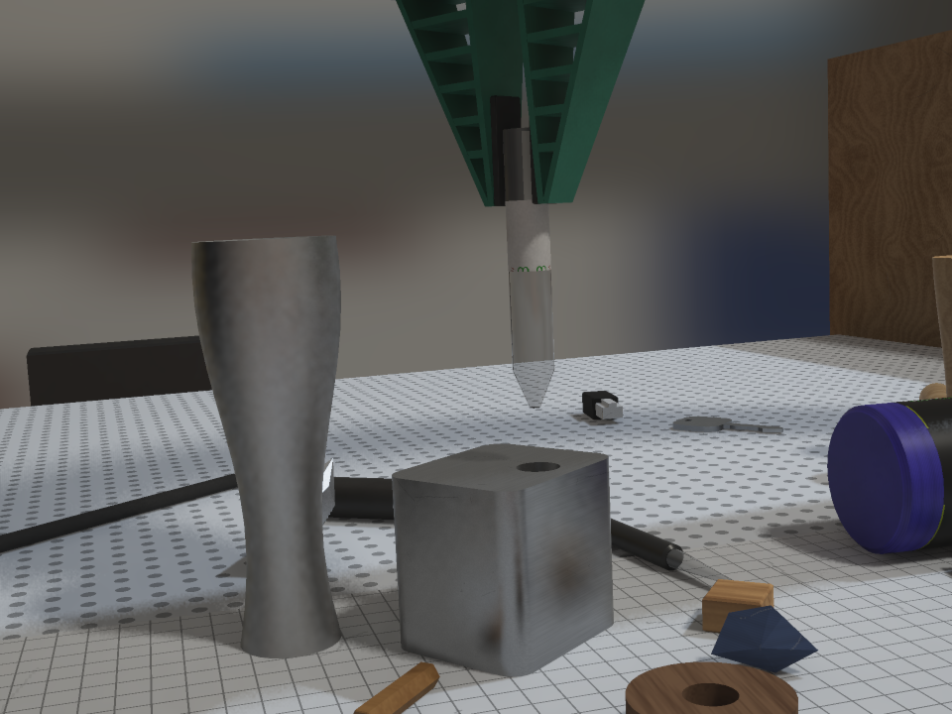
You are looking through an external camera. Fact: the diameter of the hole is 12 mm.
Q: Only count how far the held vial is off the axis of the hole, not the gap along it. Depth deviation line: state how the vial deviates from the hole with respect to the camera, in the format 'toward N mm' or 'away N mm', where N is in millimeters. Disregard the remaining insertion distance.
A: away 6.8 mm

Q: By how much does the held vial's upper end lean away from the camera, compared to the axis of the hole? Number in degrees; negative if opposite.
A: 0

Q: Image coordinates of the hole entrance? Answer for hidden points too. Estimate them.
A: (537, 466)

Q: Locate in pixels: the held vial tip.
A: (535, 407)

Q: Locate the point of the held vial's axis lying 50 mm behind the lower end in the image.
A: (527, 224)

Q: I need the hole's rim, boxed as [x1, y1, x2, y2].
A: [515, 462, 560, 471]

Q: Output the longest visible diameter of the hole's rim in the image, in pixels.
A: 44 px

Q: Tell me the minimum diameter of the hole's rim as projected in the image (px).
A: 10 px

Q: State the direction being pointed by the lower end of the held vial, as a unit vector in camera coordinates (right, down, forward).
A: [0.05, 0.99, 0.12]

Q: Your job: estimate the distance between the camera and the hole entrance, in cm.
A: 31.2 cm

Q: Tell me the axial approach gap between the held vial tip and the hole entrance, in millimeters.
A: 15.1 mm

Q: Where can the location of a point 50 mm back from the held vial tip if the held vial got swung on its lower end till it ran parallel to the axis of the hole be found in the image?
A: (527, 224)

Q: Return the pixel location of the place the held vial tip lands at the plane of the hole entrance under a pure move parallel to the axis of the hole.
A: (537, 461)
